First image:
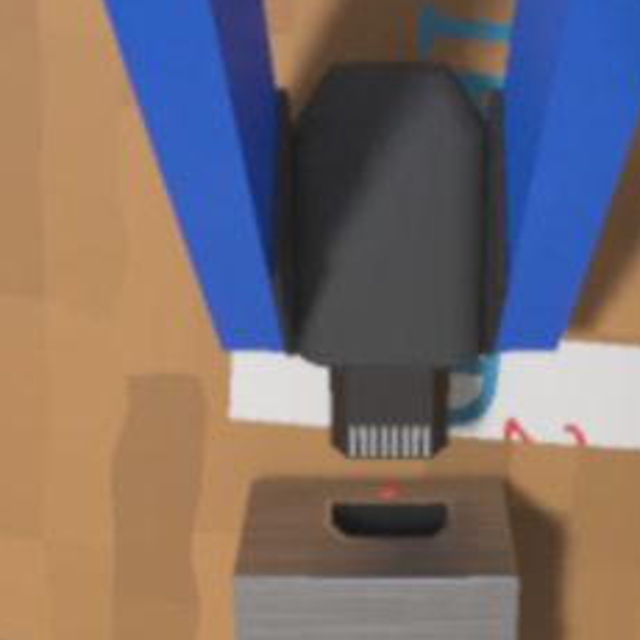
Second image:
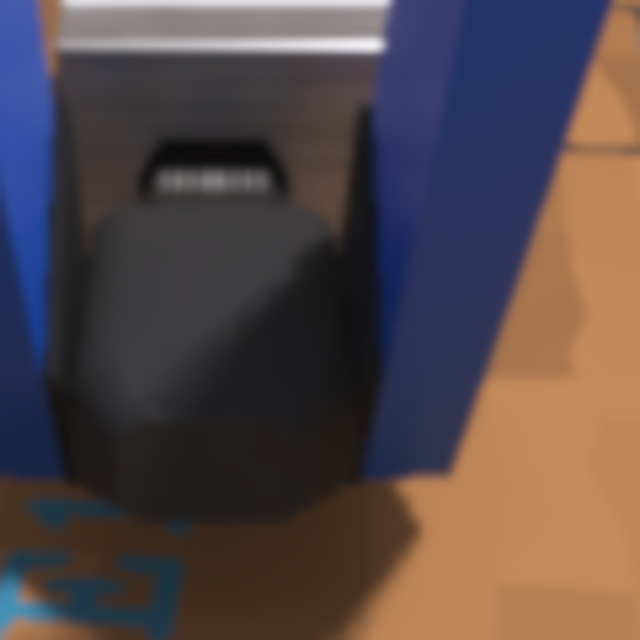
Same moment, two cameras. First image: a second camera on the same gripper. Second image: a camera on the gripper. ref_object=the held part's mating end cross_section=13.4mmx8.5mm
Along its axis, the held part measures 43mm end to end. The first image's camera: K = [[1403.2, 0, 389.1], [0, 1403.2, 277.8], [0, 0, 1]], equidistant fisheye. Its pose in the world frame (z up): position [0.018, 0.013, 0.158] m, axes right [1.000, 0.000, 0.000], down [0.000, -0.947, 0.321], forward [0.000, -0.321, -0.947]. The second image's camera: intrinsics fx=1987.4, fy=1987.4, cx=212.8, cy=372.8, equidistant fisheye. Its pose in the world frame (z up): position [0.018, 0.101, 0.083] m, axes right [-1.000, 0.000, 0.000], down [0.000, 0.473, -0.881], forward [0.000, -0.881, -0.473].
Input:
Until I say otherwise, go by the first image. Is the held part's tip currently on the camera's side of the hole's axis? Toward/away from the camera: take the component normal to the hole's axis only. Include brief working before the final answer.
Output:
The first image: tip at [389, 443], hole at [389, 520]
The second image: tip at [213, 216], hole at [213, 184]
Let g be the gap along the axis, d the offset away from the first image's camera, and s the offset to the right in the first image
s ≈ 0.0 mm
In the first image it looks 8.7 mm out along the axis: 0.88 g + 0.48 d = 8.7
In the second image it looks 2.8 mm out along the axis: 0.39 g + 0.92 d = 2.8
Solving: g = 10.7 mm, d = -1.5 mm
=> Yes
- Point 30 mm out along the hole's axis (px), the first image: [389, 277]
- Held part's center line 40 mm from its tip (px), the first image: [389, 92]
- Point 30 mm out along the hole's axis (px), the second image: [213, 334]
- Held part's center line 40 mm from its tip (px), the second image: [213, 453]
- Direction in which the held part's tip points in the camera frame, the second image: [0.00, -0.47, 0.88]
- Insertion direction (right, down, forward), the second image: [0.00, -0.47, 0.88]
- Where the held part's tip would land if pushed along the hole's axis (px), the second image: [213, 168]
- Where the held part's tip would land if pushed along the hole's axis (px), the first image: [389, 527]
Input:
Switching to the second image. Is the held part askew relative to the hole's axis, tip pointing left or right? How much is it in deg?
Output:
0 degrees
